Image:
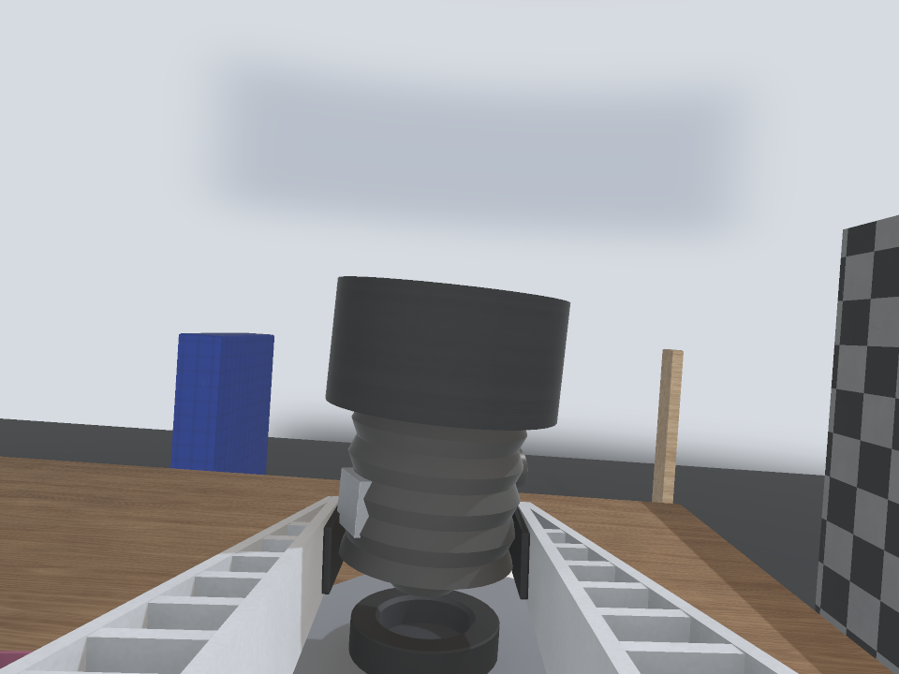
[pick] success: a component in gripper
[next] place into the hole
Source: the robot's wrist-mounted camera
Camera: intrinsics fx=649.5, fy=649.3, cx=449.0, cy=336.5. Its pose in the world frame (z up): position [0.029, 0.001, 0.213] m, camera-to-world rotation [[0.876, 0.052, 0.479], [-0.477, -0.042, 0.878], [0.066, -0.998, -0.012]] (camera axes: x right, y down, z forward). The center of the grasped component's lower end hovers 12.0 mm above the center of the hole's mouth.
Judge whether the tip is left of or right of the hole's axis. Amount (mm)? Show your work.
Tip at (422, 583), hole at (425, 615)
Gap along the axis ≈ 12.0 mm
Pushed straight in, it lands at (419, 633)
Its miss has a component of 5.4 px left
Scale that way ≈ 4.1 px/mm
Offset = 5.4 / 4.1 = 1.3 mm
So: Left, 1.3 mm
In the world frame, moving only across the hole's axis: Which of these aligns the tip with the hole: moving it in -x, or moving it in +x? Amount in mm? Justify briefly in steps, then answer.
Move right ≈ 1.3 mm, along [0.88, -0.47, 0.00]
Move away from the camera ≈ 10.3 mm, along [0.47, 0.88, 0.00]
x: 1.3 × 0.88 + 10.3 × 0.47 = 6.0 mm
So: +x, 6.0 mm
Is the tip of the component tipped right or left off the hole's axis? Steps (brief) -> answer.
Tip at (422, 583)
50 mm back along its center line: (445, 373)
If it were straight, that would be at (436, 372)
The difference has a component of 8.8 px right
At about 4.26 px/mm, that's 8.8 / 4.26 = 2.1 mm
Its top leans asin(2.1 / 50) = 2° that way, so its tip points left
So: Left
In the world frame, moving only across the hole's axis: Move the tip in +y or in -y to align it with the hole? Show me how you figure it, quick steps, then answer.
Move right ≈ 1.3 mm, along [0.88, -0.47, 0.00]
Move away from the camera ≈ 10.3 mm, along [0.47, 0.88, 0.00]
y: 1.3 × -0.47 + 10.3 × 0.88 = 8.5 mm
So: +y
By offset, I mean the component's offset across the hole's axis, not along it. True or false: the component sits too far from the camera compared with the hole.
False
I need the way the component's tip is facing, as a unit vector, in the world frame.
[-0.03, 0.03, -1.00]
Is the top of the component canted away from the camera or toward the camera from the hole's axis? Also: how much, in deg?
Toward, 1°
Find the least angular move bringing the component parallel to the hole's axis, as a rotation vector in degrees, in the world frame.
[-2, -2, 0]
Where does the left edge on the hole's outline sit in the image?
(379, 612)
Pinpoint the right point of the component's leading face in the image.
(453, 586)
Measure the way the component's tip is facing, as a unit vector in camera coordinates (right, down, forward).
[-0.11, 0.99, 0.02]
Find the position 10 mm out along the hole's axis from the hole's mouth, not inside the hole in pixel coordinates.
(428, 575)
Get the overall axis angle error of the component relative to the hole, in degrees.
2°
